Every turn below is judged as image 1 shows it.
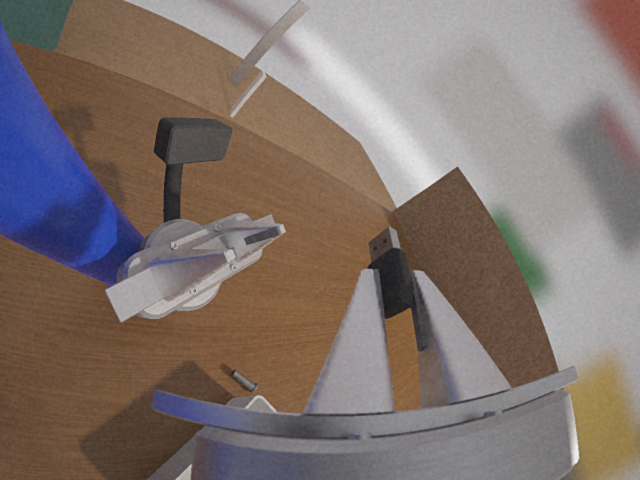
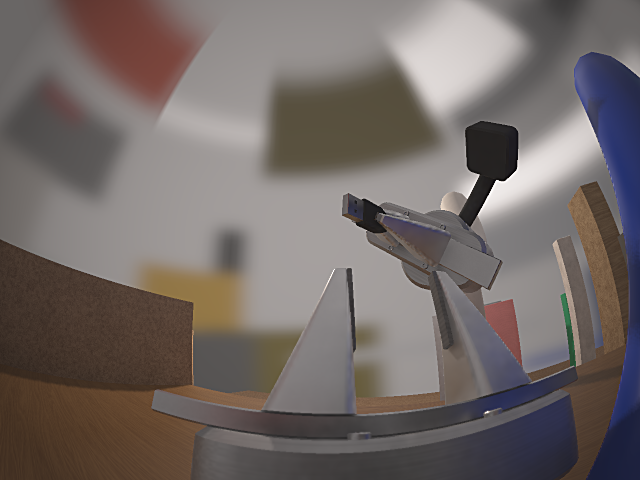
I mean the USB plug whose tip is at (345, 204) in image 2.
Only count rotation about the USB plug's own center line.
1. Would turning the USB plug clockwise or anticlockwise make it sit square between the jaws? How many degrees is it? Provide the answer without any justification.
Anticlockwise, 31 degrees

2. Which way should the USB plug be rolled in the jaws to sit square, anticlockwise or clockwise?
Anticlockwise
